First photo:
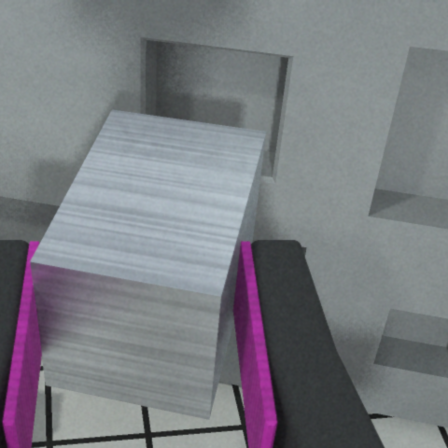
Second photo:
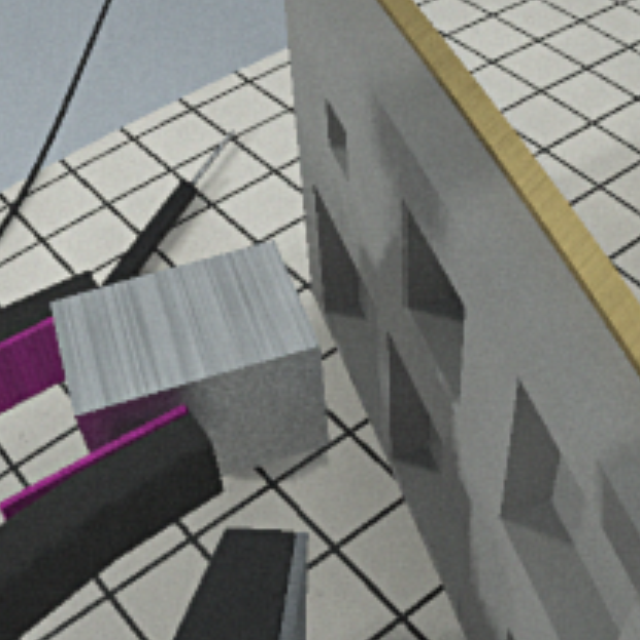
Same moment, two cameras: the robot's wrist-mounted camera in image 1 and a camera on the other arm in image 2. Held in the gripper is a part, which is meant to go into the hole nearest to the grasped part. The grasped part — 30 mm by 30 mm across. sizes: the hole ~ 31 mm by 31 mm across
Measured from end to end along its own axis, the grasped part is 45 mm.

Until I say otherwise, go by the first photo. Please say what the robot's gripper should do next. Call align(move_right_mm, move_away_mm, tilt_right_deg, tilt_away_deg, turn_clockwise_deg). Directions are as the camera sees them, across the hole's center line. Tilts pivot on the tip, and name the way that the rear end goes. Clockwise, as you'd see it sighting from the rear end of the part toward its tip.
align(0.0, 0.0, 0, 0, 0)

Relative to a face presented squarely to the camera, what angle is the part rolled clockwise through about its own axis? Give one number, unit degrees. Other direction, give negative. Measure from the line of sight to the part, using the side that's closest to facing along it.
-14

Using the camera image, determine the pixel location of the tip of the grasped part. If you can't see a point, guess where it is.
(184, 184)

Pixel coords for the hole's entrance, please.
(210, 113)

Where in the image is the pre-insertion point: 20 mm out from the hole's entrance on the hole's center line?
(192, 163)

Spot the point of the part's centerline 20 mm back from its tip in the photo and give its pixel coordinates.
(161, 246)

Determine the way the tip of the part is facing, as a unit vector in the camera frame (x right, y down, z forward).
[0.26, -0.67, 0.70]

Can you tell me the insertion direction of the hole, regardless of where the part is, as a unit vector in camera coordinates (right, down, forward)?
[0.26, -0.67, 0.70]

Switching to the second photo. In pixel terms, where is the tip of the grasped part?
(302, 343)

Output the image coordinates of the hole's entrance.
(430, 308)

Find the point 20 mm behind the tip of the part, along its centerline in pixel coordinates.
(204, 370)

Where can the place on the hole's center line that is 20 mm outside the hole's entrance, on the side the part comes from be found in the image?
(336, 333)

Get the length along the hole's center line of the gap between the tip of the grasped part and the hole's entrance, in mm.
27.2 mm

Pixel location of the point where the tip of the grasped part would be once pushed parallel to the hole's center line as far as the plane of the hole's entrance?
(430, 308)

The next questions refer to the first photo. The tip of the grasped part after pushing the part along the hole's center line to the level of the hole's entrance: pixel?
(210, 113)
